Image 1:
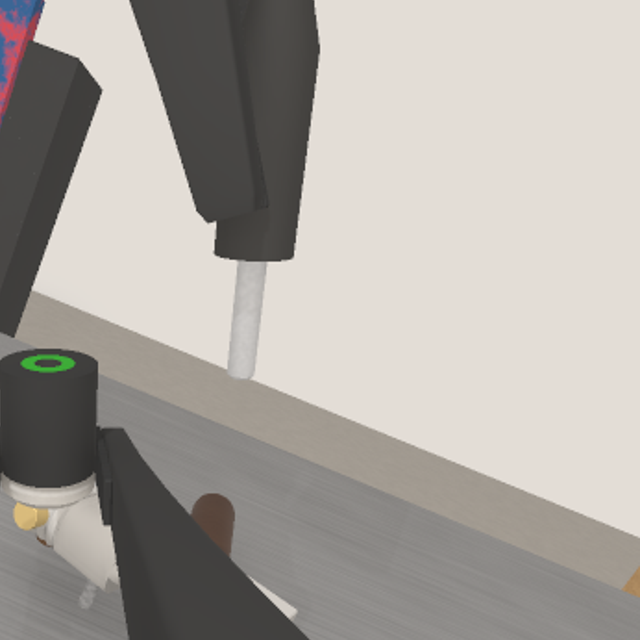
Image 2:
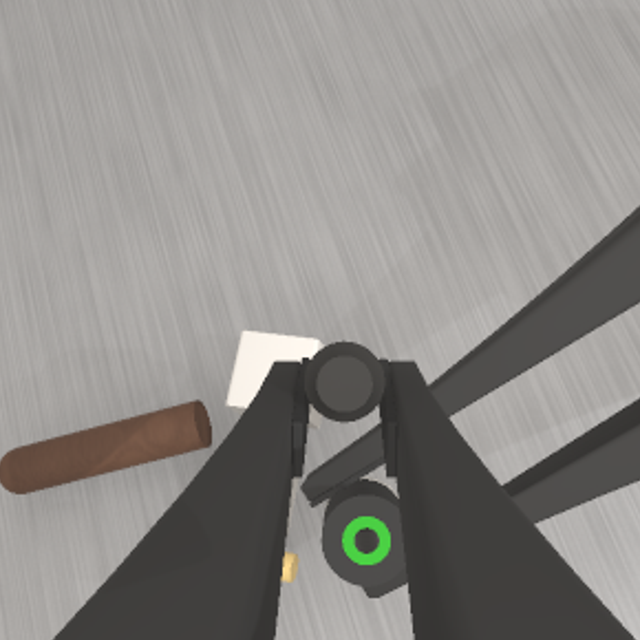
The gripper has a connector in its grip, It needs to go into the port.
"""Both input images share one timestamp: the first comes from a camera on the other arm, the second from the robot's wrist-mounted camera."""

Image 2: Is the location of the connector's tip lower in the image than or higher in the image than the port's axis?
Higher
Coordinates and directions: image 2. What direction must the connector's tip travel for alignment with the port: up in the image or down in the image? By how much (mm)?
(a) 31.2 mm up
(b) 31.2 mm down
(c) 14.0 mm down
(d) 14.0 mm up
b
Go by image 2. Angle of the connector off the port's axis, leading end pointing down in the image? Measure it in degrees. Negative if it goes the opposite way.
0.0
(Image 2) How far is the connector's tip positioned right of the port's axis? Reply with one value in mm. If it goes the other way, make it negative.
-4.1
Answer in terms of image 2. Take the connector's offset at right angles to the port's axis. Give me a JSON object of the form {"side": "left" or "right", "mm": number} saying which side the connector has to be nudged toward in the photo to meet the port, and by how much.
{"side": "right", "mm": 4.1}
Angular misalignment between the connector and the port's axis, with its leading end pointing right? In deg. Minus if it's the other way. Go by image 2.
0.0
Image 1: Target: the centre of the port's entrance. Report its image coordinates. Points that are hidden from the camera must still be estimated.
(48, 363)
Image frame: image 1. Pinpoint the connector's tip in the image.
(240, 377)
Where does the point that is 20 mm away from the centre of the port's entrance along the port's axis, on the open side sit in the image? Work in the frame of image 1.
(48, 241)
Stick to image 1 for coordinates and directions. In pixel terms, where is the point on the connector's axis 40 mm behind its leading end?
(271, 80)
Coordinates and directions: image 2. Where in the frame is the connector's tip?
(344, 372)
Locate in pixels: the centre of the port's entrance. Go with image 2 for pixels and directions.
(366, 540)
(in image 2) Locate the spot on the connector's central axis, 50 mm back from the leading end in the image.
(344, 383)
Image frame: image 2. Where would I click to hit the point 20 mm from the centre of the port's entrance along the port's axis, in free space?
(369, 569)
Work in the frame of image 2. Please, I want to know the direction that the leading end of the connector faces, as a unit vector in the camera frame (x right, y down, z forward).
[0.02, 0.05, 1.00]
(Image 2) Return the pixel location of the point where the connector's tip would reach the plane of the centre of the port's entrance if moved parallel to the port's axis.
(344, 372)
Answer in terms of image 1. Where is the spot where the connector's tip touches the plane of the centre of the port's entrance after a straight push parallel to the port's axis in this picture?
(238, 390)
